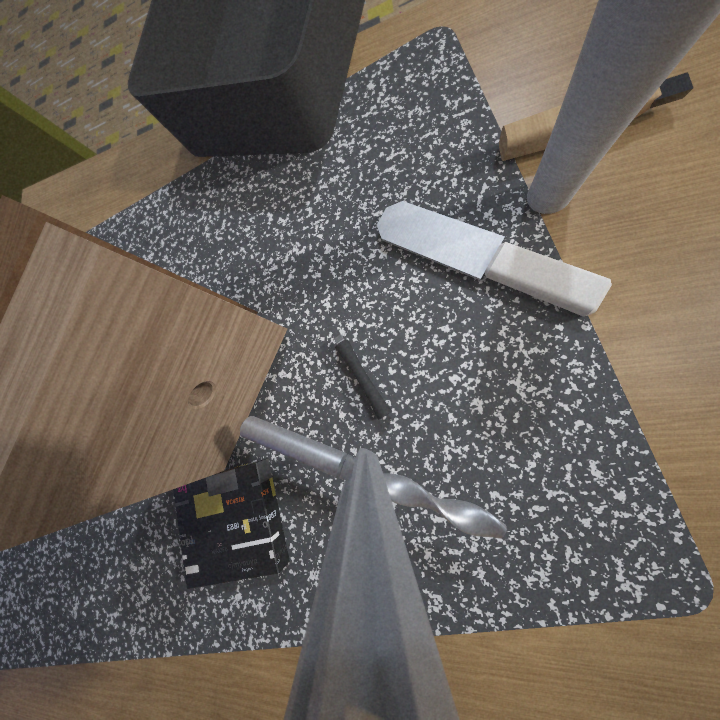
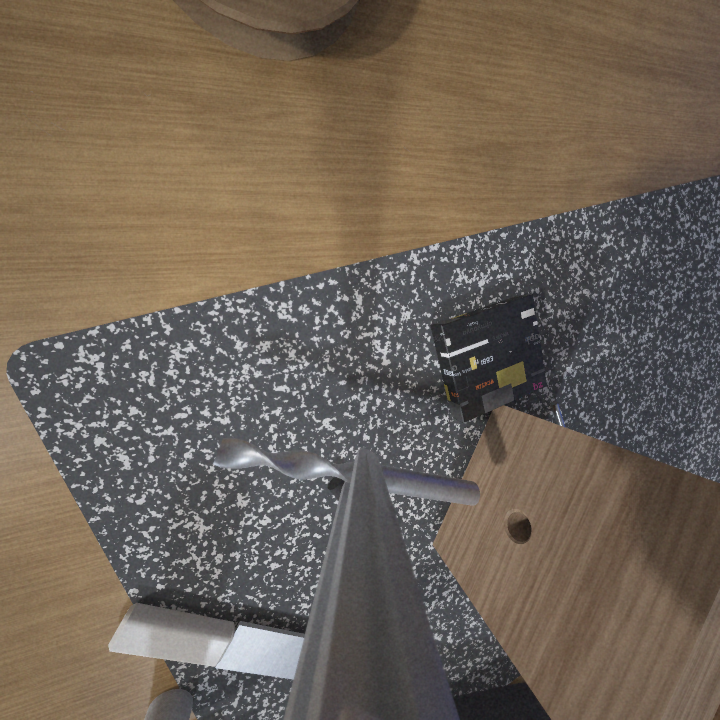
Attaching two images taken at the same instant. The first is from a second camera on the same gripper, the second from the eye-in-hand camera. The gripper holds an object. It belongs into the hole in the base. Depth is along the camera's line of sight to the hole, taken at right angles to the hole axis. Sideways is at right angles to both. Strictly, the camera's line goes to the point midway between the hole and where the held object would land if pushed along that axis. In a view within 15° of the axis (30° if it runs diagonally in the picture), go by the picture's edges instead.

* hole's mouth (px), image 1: (202, 394)
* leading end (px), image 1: (246, 425)
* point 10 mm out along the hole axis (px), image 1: (216, 403)
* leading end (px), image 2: (473, 493)
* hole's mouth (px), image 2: (517, 525)
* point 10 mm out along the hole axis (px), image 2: (503, 521)
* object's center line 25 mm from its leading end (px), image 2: (433, 486)
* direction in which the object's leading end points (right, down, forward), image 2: [0.92, 0.27, 0.27]
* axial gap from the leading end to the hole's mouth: 25.3 mm
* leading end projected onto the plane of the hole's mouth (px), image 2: (507, 504)
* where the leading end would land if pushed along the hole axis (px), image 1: (212, 404)
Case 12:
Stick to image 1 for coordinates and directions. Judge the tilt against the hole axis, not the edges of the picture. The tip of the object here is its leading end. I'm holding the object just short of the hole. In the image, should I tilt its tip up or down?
Up
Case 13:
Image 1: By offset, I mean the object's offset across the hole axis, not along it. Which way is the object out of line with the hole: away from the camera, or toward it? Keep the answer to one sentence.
It is out of line away from the camera.
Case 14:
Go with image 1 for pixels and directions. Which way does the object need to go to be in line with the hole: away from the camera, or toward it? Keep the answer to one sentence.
It needs to go toward the camera.
